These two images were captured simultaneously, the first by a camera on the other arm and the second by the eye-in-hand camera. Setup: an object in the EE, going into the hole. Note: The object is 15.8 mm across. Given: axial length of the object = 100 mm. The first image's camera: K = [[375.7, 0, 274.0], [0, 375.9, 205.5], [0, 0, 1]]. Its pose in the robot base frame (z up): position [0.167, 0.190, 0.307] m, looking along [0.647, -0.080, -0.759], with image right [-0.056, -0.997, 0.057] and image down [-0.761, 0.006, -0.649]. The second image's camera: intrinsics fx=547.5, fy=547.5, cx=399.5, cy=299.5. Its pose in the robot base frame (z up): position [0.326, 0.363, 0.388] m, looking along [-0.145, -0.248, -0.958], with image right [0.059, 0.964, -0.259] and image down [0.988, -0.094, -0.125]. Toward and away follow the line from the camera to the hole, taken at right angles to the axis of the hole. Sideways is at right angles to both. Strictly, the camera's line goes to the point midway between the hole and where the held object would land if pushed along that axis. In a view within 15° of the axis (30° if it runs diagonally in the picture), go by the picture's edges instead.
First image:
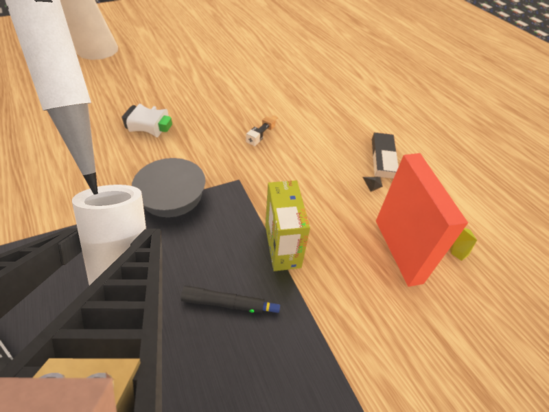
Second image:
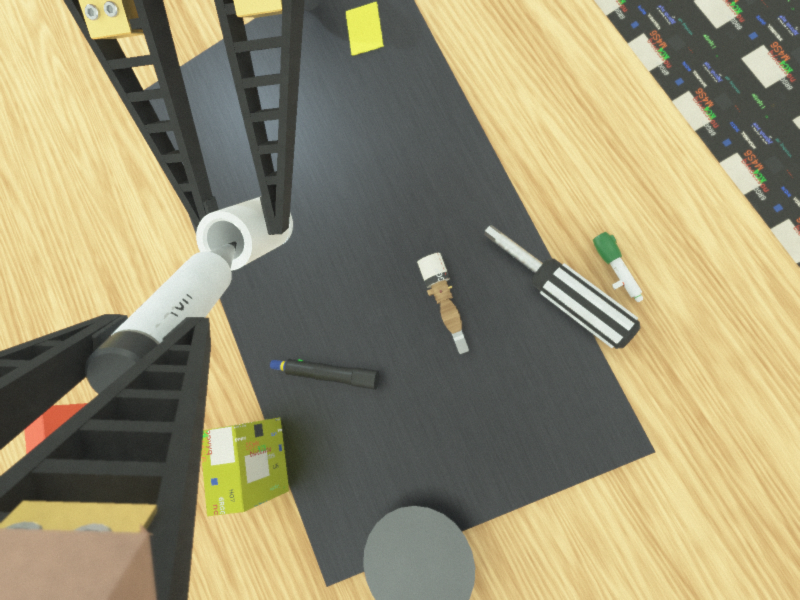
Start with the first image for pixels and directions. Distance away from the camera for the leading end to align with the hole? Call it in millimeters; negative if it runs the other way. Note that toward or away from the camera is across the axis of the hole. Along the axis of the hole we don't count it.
-2.9

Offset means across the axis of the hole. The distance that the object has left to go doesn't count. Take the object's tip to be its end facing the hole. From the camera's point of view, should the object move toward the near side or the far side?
Toward the near side.

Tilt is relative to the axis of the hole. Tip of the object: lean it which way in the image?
Left

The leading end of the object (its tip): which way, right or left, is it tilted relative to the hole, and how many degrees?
Right, 7°

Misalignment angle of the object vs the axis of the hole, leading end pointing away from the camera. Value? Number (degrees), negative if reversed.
-11

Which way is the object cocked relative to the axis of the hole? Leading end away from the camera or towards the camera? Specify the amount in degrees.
11 deg towards
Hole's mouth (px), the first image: [107, 195]
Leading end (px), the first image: [95, 194]
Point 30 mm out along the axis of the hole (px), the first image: [94, 116]
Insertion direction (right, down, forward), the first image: [-0.03, 0.92, 0.40]
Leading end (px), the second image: [234, 243]
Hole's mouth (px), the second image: [224, 241]
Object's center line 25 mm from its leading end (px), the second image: [215, 265]
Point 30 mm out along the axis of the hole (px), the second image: [181, 260]
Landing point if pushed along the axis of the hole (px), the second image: [235, 242]
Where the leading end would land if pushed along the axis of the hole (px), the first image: [96, 194]

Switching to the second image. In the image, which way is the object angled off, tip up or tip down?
Tip up

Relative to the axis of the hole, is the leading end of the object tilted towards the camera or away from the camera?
Away

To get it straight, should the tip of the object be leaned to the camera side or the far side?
Lean it 9° to the camera side.
